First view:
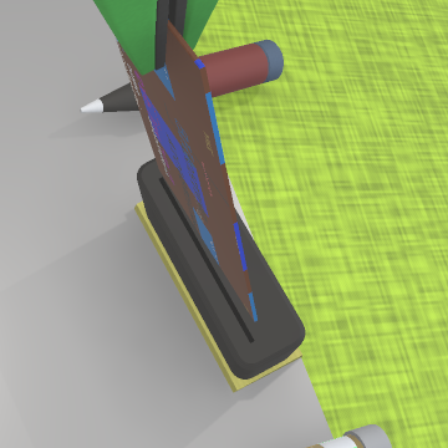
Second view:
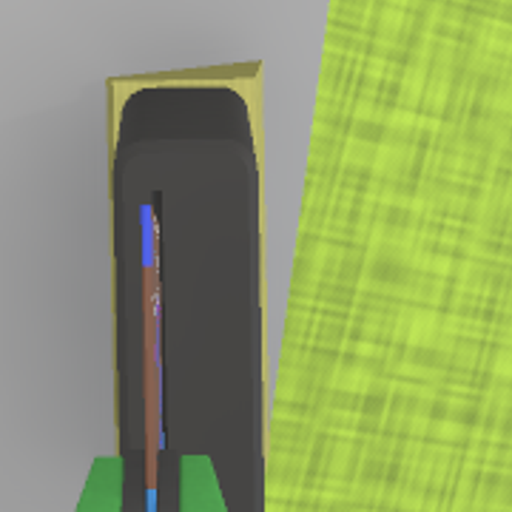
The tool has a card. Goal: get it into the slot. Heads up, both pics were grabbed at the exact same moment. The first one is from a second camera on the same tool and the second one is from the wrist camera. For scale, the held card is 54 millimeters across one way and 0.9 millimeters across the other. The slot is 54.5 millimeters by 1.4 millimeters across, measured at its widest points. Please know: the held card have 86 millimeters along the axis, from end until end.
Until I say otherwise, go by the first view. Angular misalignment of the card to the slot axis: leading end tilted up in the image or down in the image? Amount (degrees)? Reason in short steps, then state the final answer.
Leading end at x=204, y=239
50 mm back along its center line: x=168, y=113
If it were straight, that would be at x=203, y=173
The difference has a component of 65.7 px up in the image
At about 4.64 px/mm, that's 65.7 / 4.64 = 14.2 mm
Its rear end leans asin(14.2 / 50) = 16° that way, so its leading end points down in the image
Answer: 16° down
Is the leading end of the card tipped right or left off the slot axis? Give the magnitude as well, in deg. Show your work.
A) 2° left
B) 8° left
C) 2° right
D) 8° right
Leading end at x=204, y=239
50 mm back along its center line: x=168, y=113
If it were straight, that would be at x=203, y=173
The difference has a component of 33.7 px left
At about 5.01 px/mm, that's 33.7 / 5.01 = 6.7 mm
Its rear end leans asin(6.7 / 50) = 8° that way, so its leading end points right
Answer: D
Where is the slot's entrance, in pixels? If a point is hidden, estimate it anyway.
x=204, y=256
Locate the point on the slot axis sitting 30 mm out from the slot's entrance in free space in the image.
x=204, y=228
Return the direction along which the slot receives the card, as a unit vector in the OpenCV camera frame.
[0.08, 0.31, 0.95]
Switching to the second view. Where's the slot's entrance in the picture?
x=161, y=371
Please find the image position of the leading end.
x=159, y=429
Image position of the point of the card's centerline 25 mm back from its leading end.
x=157, y=449
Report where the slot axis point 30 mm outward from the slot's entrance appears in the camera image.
x=158, y=462
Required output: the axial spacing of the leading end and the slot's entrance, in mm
19.8
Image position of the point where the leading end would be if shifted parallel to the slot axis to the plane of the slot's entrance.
x=161, y=372
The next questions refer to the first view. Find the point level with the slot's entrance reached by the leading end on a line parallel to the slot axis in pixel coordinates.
x=204, y=256
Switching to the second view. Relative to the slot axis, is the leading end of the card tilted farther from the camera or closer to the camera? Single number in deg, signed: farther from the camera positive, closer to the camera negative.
18
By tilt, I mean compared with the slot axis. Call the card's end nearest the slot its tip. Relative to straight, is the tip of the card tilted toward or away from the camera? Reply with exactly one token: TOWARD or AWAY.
AWAY
